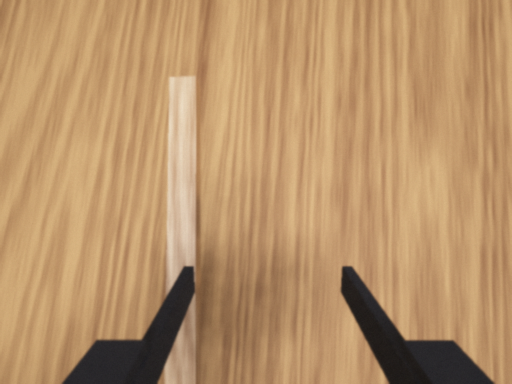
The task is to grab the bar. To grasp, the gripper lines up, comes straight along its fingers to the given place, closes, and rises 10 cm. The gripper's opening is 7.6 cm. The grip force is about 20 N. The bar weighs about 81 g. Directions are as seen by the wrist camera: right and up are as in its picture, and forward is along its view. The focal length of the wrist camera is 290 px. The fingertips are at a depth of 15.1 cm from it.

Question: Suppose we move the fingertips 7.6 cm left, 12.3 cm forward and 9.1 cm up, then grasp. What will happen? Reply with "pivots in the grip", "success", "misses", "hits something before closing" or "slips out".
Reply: success

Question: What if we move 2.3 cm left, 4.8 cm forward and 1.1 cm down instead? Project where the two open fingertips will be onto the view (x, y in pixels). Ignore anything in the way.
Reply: [175, 273] and [286, 273]

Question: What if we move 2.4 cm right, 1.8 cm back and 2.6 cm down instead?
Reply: [239, 347] and [405, 348]

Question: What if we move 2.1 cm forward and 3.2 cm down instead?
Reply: [202, 321] and [330, 321]

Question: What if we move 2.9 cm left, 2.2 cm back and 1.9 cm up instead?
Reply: [120, 250] and [290, 250]
